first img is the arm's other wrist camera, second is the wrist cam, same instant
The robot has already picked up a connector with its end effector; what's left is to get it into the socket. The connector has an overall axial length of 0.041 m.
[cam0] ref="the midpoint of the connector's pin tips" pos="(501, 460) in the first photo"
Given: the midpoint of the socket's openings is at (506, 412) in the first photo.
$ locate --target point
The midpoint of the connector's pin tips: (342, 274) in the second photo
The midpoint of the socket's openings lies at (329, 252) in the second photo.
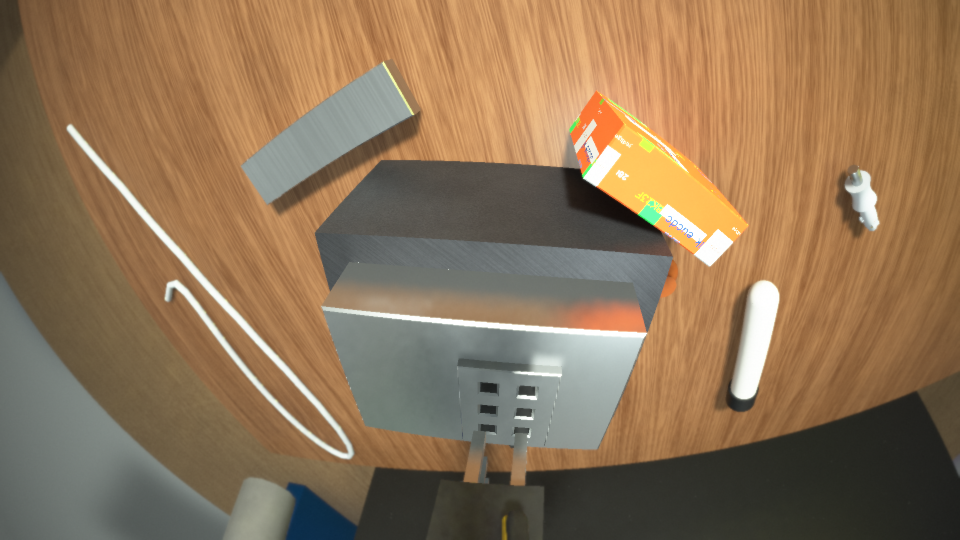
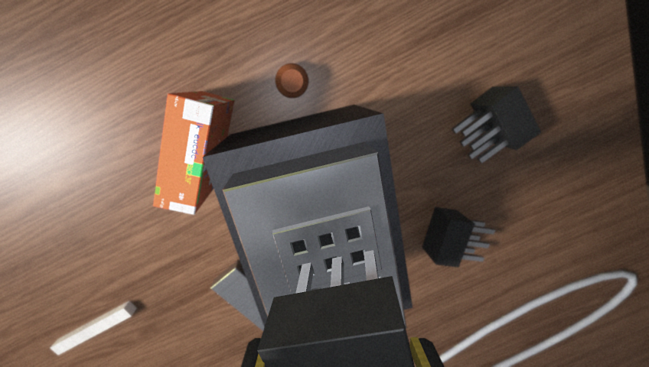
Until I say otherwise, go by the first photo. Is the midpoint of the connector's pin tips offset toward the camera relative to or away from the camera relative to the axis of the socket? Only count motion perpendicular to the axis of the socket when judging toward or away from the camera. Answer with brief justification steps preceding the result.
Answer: The first photo: leading end at (501, 460), socket at (506, 412)
The second photo: leading end at (342, 274), socket at (329, 252)
Let g be the gap along the axis, d the offset away from the first photo's camera, and s the offset to the right in the first photo
s ≈ 0.0 mm
In the first photo it looks 15.5 mm out along the axis: 0.83 g + 0.56 d = 15.5
In the second photo it looks 3.0 mm across the axis (right is positive): 1.0 d - 0.01 s = 3.0
Solving: g = 16.7 mm, d = 3.0 mm
Answer: Away

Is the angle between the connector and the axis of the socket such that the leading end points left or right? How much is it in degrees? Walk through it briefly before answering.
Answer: Leading end at (501, 460)
20 mm back along its center line: (494, 515)
If it were straight, that would be at (494, 520)
The difference has a component of 0.8 px left
At about 3.59 px/mm, that's 0.8 / 3.59 = 0.2 mm
Its back end leans asin(0.2 / 20) = 1° that way, so its leading end points right
Answer: Right, 1°

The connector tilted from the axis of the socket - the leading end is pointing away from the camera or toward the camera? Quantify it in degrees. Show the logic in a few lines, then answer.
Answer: If it were straight, the connector would be seen about 63° from end-on
It's seen about 53° from end-on
Its back end leans 63 - 53 = 10° toward the camera, so its leading end points away from the camera
Answer: Away, 10°

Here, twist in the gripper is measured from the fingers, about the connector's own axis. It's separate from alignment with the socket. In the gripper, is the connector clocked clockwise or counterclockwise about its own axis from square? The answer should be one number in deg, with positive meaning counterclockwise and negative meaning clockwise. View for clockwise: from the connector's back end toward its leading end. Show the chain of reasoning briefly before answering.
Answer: Across its leading end, its midline runs from (476, 459) to (526, 462)
Square in the fingers, that would run from (476, 455) to (525, 466)
So it's rolled about 17° counterclockwise
Answer: 17

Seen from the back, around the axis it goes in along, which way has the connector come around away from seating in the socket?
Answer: Counterclockwise
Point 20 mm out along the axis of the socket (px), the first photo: (500, 466)
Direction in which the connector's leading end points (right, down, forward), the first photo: [0.11, -0.43, 0.90]
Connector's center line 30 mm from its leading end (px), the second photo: (341, 341)
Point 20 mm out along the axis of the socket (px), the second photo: (336, 281)
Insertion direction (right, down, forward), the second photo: [-0.09, -0.31, 0.95]
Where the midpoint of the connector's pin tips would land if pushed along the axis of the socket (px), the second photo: (336, 251)
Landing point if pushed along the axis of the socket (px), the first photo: (505, 417)
